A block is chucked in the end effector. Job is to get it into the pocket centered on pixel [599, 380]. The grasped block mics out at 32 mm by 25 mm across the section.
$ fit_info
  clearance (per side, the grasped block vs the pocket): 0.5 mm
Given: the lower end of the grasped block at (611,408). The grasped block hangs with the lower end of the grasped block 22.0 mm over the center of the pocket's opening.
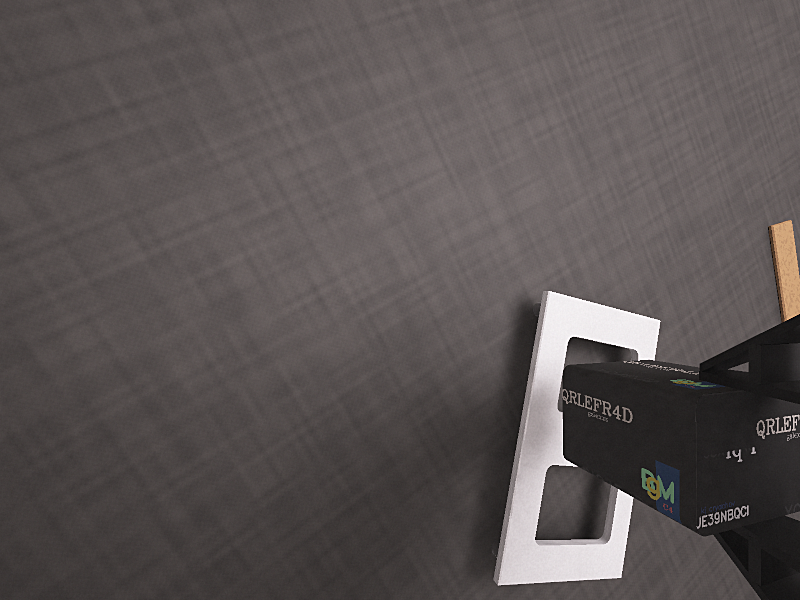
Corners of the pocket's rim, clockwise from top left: (569,334), (639,350), (628,422), (556,412)
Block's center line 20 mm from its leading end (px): (688,433)
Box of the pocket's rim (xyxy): [556, 334, 639, 422]
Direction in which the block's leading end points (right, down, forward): [-0.30, 0.01, 0.96]
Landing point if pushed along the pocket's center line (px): (552,389)
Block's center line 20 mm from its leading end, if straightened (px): (690,433)
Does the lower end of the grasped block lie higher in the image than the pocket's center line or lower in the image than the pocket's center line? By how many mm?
7 mm lower
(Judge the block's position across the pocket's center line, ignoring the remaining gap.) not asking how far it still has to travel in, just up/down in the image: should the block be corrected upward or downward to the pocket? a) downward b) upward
b
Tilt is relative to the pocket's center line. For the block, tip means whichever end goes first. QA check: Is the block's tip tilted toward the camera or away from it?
The tip is tilted 2° away from the camera.
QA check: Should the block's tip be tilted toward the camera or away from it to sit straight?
The tip should be tilted 2° toward the camera.
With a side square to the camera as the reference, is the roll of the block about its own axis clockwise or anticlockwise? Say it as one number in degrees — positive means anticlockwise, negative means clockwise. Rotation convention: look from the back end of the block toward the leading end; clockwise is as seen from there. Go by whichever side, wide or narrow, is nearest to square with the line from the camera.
19
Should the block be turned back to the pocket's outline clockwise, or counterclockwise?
clockwise
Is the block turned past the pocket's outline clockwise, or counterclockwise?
counterclockwise
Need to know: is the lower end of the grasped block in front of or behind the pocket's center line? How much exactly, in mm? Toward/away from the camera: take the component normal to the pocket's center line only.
19 mm in front
